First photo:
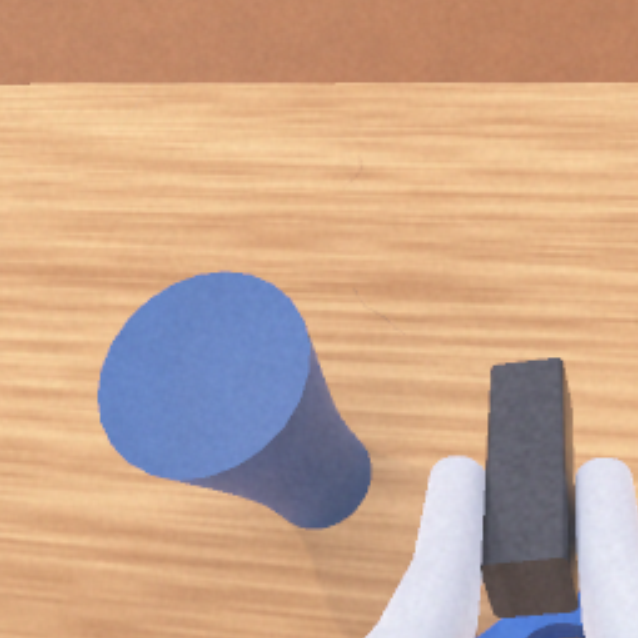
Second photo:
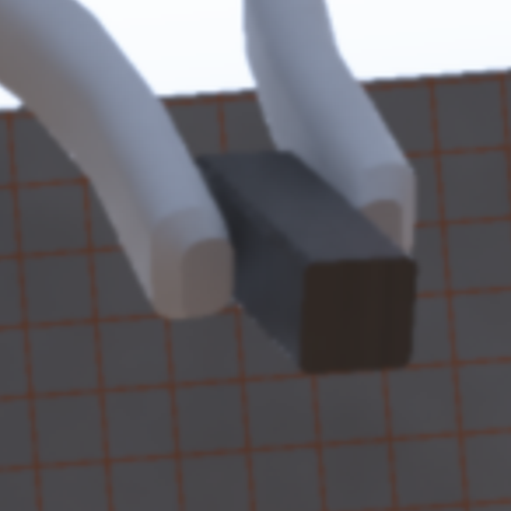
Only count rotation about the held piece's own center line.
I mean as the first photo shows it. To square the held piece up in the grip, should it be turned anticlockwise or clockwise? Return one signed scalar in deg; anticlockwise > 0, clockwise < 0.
-9.7

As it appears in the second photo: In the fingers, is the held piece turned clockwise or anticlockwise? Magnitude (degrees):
clockwise, 9.7 degrees

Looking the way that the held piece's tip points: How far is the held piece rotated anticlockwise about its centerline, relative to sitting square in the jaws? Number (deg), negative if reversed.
9.7

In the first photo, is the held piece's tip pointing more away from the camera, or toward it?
away

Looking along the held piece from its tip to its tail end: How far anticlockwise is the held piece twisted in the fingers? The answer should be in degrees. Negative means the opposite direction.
-9.7
